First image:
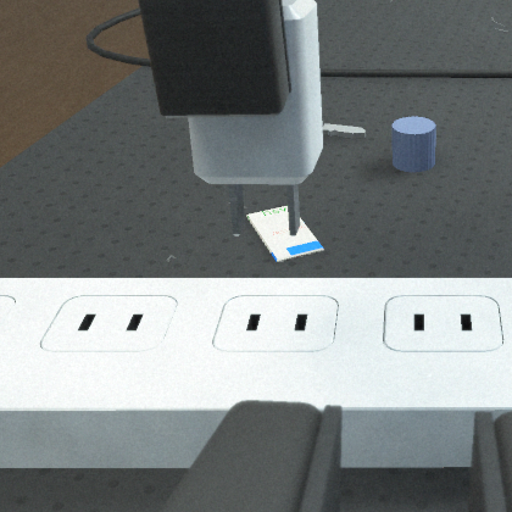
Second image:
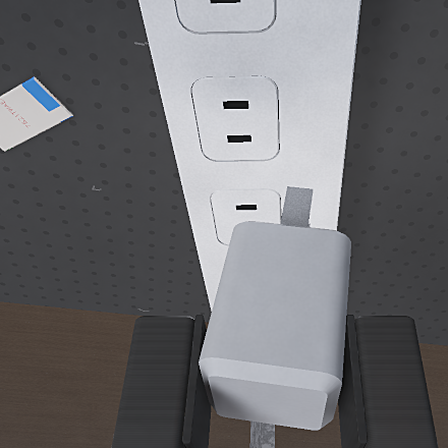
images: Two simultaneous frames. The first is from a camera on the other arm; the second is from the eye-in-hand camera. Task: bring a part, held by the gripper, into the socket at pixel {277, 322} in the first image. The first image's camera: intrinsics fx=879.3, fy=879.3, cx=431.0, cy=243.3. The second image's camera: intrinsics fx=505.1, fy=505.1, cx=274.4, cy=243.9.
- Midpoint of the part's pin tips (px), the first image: [267, 231]
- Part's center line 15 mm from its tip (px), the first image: [262, 168]
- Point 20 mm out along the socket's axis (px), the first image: [270, 259]
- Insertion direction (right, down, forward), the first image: [-0.01, 0.85, 0.52]
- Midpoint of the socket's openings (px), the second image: [237, 122]
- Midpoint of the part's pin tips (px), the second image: [299, 206]
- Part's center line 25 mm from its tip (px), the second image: [286, 288]
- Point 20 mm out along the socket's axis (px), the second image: [234, 166]
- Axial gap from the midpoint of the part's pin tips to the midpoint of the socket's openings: 38.9 mm
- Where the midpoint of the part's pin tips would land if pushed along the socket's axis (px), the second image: [295, 112]
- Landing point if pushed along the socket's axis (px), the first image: [280, 364]

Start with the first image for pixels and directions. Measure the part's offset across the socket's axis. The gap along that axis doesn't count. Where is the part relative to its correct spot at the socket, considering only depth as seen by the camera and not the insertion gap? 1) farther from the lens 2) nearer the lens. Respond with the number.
2

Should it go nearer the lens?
No

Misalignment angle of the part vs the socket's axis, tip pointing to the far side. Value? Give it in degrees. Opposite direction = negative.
-8

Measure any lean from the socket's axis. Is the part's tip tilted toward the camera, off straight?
Yes.

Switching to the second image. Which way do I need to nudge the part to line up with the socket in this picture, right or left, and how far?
Left, 17.5 mm

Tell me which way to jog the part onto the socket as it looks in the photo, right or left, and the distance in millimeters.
Left, 17.5 millimeters
